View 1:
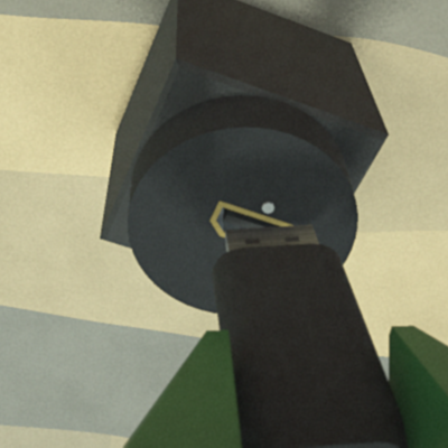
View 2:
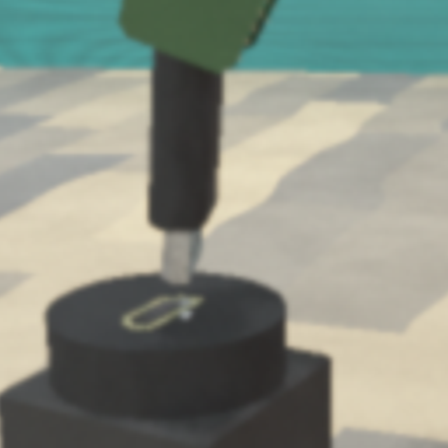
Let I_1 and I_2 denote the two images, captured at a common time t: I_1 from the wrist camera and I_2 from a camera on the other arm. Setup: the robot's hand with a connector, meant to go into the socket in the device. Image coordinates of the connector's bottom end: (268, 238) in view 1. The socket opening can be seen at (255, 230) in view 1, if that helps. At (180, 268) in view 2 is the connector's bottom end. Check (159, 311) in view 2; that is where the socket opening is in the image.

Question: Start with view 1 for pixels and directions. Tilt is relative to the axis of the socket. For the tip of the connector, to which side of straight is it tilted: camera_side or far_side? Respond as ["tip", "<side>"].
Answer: ["tip", "far_side"]
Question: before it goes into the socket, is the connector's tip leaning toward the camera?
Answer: no
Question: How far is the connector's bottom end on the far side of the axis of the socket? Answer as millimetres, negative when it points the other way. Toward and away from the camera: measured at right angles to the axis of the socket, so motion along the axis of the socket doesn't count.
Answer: -3.9
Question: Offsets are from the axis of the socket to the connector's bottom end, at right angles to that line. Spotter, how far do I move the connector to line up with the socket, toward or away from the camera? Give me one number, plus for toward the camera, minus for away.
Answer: -3.9 mm
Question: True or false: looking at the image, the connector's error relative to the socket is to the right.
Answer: True
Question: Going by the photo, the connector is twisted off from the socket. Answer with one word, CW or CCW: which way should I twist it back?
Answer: CW
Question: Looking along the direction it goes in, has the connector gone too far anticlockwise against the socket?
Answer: Yes
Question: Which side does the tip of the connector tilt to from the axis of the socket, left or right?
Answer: left
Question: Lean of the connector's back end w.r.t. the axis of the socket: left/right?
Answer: right
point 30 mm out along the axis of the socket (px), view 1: (269, 356)
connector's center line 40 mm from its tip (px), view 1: (314, 415)
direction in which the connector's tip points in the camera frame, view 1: [-0.06, -0.42, 0.91]
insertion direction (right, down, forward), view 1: [0.00, -0.50, 0.87]
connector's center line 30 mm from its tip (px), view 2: (188, 78)
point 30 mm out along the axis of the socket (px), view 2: (150, 127)
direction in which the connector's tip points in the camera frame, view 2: [-0.04, 0.92, 0.40]
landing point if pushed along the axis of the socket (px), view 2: (182, 315)
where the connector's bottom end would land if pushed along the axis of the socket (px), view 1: (264, 210)
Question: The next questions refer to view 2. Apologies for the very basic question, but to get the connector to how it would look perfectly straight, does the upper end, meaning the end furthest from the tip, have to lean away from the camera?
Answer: Yes
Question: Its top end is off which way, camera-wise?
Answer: Toward the camera.
